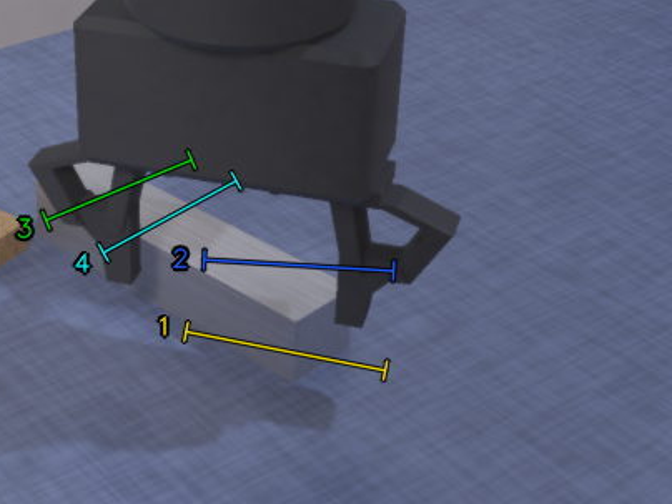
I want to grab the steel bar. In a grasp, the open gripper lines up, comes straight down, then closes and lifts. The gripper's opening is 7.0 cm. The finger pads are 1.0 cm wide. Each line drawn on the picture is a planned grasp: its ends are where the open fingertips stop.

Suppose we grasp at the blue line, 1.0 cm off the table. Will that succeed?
No.
